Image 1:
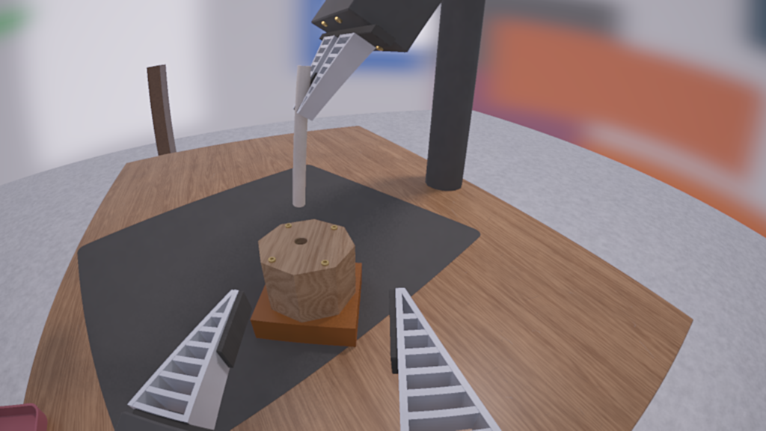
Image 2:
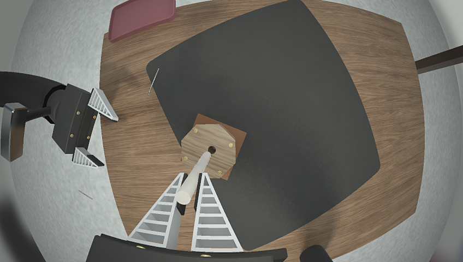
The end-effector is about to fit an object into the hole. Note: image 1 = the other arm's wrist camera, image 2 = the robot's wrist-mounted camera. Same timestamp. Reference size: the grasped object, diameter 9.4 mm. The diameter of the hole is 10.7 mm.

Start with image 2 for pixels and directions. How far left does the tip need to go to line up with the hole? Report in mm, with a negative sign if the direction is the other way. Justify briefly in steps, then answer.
Tip at (207, 155), hole at (211, 150)
Gap along the axis ≈ 32.7 mm
Pushed straight in, it lands at (211, 150)
Its miss has a component of 0.7 px left
Scale that way ≈ 0.74 px/mm
Offset = 0.7 / 0.74 = 0.9 mm
=> -0.9
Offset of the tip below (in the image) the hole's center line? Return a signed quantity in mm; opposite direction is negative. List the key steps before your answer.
Tip at (207, 155), hole at (211, 150)
Gap along the axis ≈ 32.7 mm
Pushed straight in, it lands at (211, 150)
Its miss has a component of 0.8 px down in the image
Scale that way ≈ 0.74 px/mm
Offset = 0.8 / 0.74 = 1.1 mm
=> +1.1
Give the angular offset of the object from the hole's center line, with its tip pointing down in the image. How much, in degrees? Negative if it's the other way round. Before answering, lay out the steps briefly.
Tip at (207, 155)
50 mm back along its center line: (199, 169)
If it were straight, that would be at (198, 164)
The difference has a component of 4.6 px down in the image
At about 1.11 px/mm, that's 4.6 / 1.11 = 4.1 mm
Its rear end leans asin(4.1 / 50) = 5° that way, so its tip points up in the image
=> -5
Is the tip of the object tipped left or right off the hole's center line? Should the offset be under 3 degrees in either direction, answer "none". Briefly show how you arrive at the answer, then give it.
Tip at (207, 155)
50 mm back along its center line: (199, 169)
If it were straight, that would be at (198, 164)
The difference has a component of 0.7 px right
At about 1.12 px/mm, that's 0.7 / 1.12 = 0.6 mm
Its rear end leans asin(0.6 / 50) = 1° that way, so its tip points left
=> none
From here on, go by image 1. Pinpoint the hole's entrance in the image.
(300, 240)
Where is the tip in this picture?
(299, 204)
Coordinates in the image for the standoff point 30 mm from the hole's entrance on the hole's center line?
(297, 207)
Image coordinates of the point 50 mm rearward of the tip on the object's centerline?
(300, 140)
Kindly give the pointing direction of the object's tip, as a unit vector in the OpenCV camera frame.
[-0.11, 0.90, 0.42]
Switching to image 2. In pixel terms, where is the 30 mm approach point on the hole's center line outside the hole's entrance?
(208, 153)
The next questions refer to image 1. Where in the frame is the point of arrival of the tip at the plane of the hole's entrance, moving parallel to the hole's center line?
(302, 241)
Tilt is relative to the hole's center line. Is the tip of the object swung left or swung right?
It's swung left.
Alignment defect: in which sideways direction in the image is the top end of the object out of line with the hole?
Right
